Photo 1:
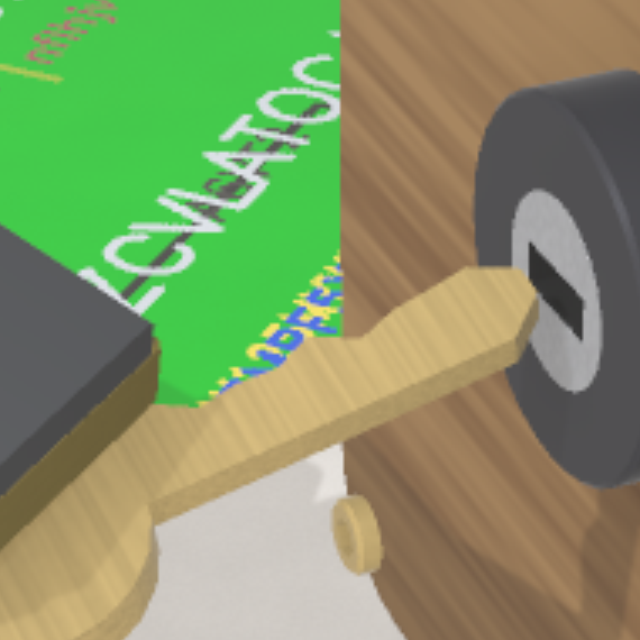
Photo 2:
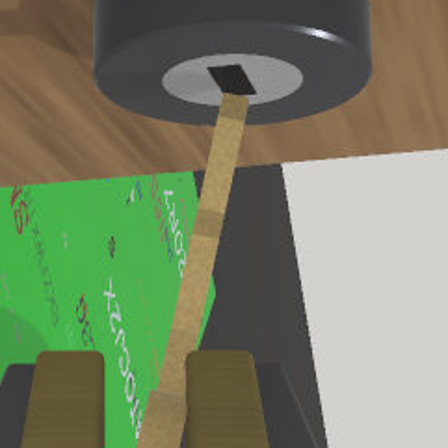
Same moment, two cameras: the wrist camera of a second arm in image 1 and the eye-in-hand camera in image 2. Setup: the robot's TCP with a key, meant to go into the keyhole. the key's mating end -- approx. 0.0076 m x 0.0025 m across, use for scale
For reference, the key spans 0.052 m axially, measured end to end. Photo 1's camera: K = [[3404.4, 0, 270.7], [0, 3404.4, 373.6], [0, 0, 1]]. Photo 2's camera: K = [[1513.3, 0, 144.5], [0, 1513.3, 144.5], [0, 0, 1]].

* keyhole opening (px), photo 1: (555, 291)
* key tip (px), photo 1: (530, 292)
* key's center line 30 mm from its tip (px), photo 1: (115, 478)
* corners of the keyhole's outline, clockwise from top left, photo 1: (529, 240), (584, 299), (582, 343), (528, 282)
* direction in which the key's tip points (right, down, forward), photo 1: [0.90, -0.40, 0.18]
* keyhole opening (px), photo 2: (232, 80)
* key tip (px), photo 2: (236, 98)
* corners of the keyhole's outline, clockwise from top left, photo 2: (205, 67), (239, 63), (257, 94), (225, 97)
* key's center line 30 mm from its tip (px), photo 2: (168, 405)
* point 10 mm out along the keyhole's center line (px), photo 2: (234, 179)
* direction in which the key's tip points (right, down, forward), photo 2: [0.22, -0.94, 0.25]
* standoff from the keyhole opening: 2 mm
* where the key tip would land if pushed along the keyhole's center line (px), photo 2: (235, 80)
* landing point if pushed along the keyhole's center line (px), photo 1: (556, 286)

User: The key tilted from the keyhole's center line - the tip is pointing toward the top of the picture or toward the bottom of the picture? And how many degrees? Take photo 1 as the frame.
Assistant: up, 11.3°

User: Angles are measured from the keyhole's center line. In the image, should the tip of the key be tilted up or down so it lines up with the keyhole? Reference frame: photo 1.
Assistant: down

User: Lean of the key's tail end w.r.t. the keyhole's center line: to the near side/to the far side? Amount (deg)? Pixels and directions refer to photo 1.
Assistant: far side, 7.2°

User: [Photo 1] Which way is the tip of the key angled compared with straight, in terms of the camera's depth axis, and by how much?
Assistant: Toward the camera, 7.2°

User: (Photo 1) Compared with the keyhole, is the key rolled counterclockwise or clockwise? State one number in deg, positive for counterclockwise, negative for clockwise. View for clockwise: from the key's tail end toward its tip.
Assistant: -15.7

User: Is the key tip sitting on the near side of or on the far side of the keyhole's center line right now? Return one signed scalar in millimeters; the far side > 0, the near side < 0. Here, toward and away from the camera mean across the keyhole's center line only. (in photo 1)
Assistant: 0

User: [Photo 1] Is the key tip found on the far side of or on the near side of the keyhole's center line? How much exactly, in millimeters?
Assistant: 0 mm
